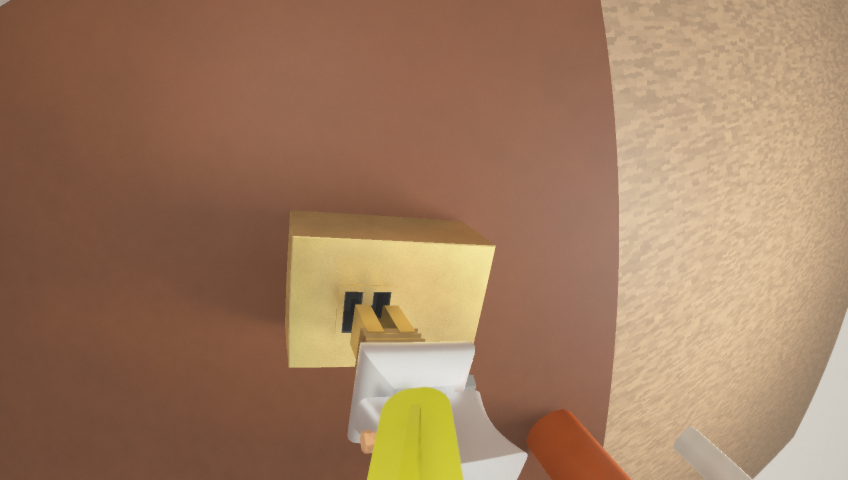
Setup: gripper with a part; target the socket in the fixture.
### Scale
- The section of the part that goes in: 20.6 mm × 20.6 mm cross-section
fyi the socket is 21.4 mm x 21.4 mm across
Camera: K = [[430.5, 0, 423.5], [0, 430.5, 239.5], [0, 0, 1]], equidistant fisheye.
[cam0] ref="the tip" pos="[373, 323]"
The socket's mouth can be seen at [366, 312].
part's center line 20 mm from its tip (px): [384, 346]
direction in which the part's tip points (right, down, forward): [-0.34, -0.32, 0.88]
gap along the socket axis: 6.7 mm
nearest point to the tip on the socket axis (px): [369, 319]
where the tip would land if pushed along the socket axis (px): [370, 316]
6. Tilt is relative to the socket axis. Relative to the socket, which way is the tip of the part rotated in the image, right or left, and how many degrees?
Left, 2 degrees
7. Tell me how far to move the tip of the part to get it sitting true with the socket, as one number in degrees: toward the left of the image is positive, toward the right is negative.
-2°
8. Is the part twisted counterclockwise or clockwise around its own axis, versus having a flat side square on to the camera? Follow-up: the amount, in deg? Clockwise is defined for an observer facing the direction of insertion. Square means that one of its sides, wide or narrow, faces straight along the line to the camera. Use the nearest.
32° clockwise
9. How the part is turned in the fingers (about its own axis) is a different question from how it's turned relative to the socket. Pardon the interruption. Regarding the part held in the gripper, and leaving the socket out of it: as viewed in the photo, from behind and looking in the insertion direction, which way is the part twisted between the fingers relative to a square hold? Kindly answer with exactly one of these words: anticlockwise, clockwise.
clockwise
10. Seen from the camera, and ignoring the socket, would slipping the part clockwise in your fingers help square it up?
No
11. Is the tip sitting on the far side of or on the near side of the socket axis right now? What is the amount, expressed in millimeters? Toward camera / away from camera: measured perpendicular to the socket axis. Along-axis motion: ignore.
3.0 mm to the far side
